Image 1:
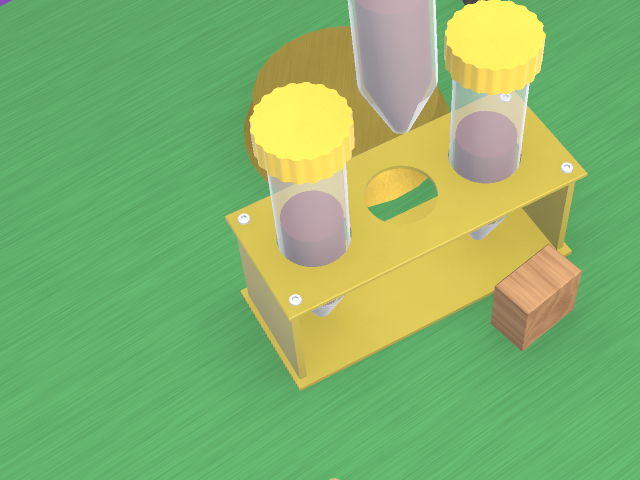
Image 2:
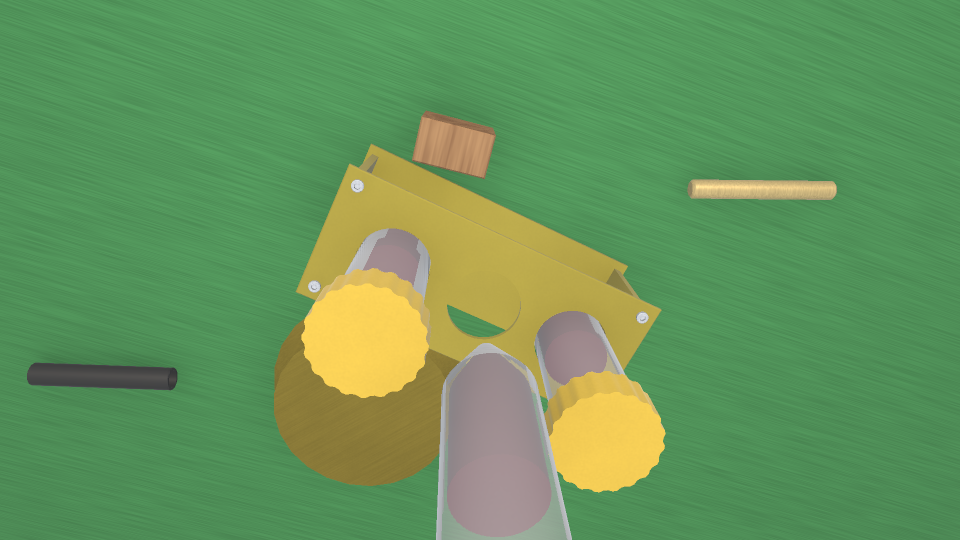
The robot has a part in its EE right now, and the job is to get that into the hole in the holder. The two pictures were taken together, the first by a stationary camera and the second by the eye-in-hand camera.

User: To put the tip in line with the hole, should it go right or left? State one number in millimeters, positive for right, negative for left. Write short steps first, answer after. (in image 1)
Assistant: Tip at x=401, y=126, hole at x=400, y=194
Gap along the axis ≈ 37.9 mm
Pushed straight in, it lands at x=401, y=193
Its miss has a component of 0.4 px right
Scale that way ≈ 2.7 px/mm
Offset = 0.4 / 2.7 = 0.1 mm
Final answer: -0.1
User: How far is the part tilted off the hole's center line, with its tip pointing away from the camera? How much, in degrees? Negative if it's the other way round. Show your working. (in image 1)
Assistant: If it were straight, the part would be seen about 41° from end-on
It's seen about 42° from end-on
Its rear end leans 42 - 41 = 1° farther from the camera, so its tip points closer to the camera
Final answer: -1
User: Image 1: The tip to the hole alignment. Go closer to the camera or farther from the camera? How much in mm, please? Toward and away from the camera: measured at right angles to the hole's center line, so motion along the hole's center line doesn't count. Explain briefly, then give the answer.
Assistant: Image 1: tip at x=401, y=126, hole at x=400, y=194
Image 2: tip at x=486, y=352, hole at x=483, y=305
Let g be the gap along the axis, d the offset away from image 1's camera, and s the offset to the right in image 1
s ≈ 0.2 mm
In image 1 it looks 23.3 mm out along the axis: 0.61 g + 0.79 d = 23.3
In image 2 it looks -0.4 mm across the axis (right is positive): -0.87 d - 0.5 s = -0.4
Solving: g = 37.8 mm, d = 0.3 mm
Final answer: 0.3 mm closer
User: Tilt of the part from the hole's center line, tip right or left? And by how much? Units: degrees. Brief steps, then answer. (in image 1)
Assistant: Tip at x=401, y=126
50 mm back along its center line: x=393, y=20
If it were straight, that would be at x=400, y=21
The difference has a component of 7.4 px left
At about 3.23 px/mm, that's 7.4 / 3.23 = 2.3 mm
Its rear end leans asin(2.3 / 50) = 3° that way, so its tip points right
Final answer: 3° right
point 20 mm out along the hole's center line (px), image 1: x=400, y=160
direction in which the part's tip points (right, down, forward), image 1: [0.10, 0.59, 0.80]
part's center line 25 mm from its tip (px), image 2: x=490, y=397
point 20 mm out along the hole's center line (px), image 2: x=485, y=328
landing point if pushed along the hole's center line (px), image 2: x=483, y=305
